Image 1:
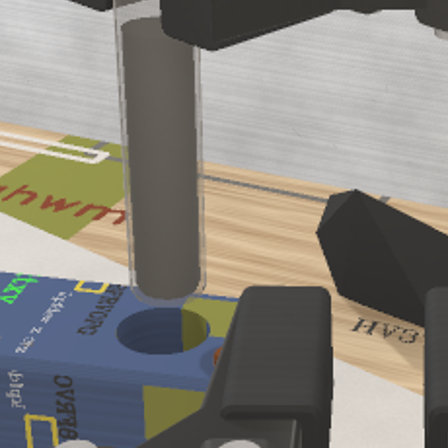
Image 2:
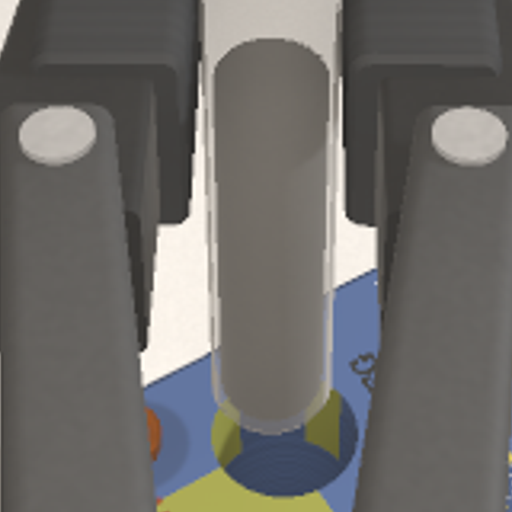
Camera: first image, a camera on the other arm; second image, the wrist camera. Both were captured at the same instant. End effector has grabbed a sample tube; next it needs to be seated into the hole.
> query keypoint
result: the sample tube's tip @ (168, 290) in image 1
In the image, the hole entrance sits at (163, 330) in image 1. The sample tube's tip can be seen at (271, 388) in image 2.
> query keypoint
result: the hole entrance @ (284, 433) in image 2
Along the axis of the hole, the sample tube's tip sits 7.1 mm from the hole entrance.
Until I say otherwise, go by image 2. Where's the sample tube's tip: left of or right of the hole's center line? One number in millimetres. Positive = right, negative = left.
-1.2
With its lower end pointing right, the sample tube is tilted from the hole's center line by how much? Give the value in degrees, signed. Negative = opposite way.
0
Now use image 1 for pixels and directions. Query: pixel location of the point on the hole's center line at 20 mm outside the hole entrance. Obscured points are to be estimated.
(158, 206)
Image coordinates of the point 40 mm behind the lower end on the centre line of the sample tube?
(156, 16)
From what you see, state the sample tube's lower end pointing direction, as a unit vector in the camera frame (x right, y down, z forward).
[-0.07, 0.87, 0.48]
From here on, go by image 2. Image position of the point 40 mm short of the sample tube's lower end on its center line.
(271, 64)
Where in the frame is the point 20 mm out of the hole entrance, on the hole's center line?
(285, 292)
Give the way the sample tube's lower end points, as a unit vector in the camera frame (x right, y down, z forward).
[-0.03, 0.79, 0.61]
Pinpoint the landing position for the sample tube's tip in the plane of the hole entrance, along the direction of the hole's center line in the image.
(271, 435)
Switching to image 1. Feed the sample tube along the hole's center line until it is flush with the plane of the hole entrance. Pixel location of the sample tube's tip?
(170, 332)
